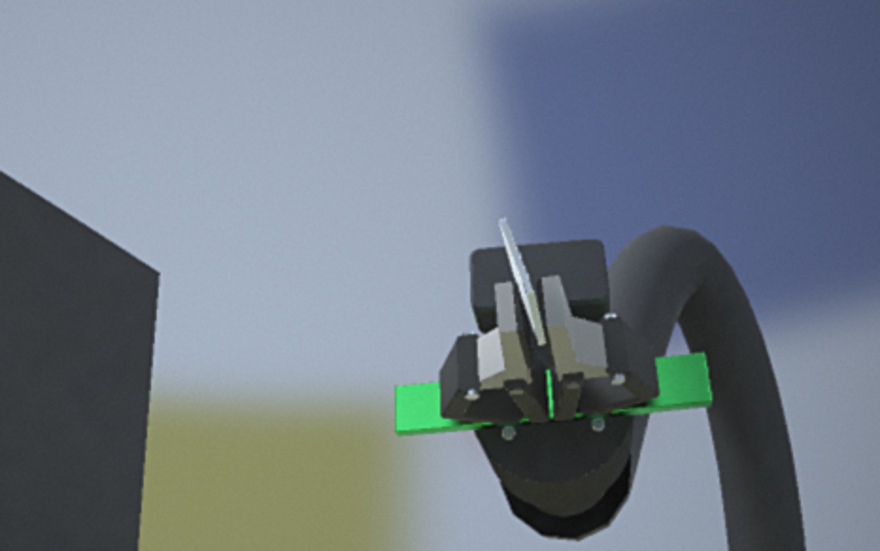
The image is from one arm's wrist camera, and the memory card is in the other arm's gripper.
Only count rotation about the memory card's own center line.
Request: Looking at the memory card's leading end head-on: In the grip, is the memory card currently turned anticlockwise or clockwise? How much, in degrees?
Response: 13° anticlockwise

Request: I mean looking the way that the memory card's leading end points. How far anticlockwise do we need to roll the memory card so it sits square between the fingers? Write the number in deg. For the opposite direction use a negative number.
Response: 13

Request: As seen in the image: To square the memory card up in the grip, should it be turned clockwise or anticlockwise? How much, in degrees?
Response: 13° clockwise

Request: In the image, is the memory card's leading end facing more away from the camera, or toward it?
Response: toward
